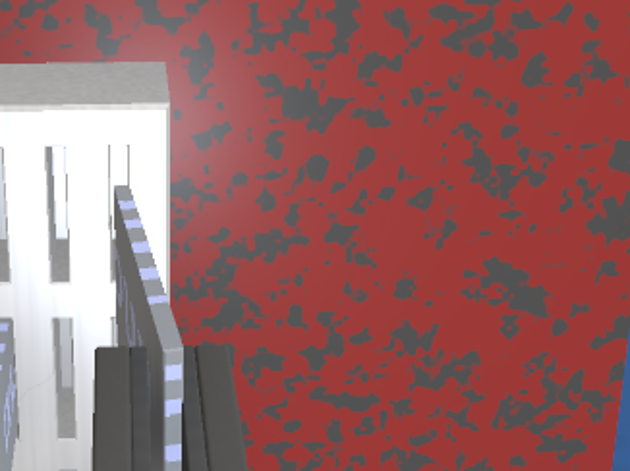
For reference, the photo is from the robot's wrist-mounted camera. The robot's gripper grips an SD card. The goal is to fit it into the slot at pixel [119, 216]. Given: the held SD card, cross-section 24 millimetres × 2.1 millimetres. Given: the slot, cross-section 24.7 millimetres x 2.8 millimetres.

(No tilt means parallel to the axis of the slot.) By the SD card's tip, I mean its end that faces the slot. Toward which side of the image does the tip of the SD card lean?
Left
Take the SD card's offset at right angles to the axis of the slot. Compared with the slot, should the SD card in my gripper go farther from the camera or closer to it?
It should go farther from the camera.
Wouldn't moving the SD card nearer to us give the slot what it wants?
No
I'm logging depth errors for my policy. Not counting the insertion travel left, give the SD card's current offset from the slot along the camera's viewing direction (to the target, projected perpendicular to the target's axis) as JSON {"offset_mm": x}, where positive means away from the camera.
{"offset_mm": -9}
